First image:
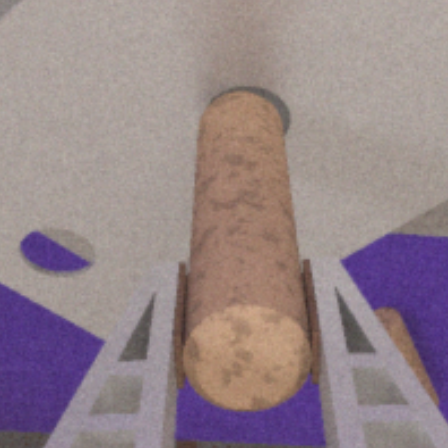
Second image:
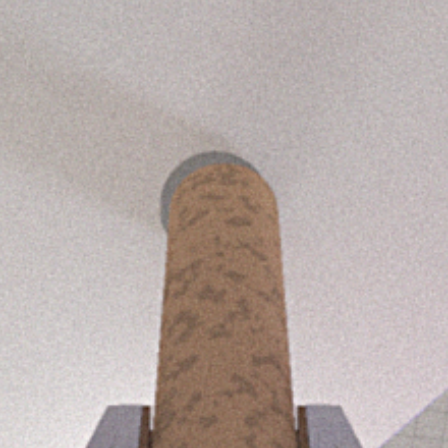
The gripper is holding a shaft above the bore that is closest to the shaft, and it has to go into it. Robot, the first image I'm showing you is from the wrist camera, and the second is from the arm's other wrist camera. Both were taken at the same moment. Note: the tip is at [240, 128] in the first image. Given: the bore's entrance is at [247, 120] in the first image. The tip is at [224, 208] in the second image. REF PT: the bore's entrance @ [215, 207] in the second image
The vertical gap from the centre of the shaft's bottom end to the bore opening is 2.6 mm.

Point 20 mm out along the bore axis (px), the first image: [246, 185]
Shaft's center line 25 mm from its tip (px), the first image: [241, 178]
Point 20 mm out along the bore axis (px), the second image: [217, 221]
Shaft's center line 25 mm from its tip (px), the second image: [224, 280]
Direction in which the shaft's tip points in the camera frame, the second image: [0.00, -0.56, 0.83]
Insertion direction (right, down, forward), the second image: [-0.03, -0.25, 0.97]
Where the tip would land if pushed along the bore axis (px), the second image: [223, 206]
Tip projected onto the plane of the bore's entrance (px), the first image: [240, 120]
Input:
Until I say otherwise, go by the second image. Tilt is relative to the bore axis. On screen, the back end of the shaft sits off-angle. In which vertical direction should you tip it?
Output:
Up
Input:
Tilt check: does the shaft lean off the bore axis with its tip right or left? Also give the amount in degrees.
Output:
1° right
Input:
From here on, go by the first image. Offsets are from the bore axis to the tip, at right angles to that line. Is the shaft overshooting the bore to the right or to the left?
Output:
left
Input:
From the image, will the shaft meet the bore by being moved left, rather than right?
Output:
No
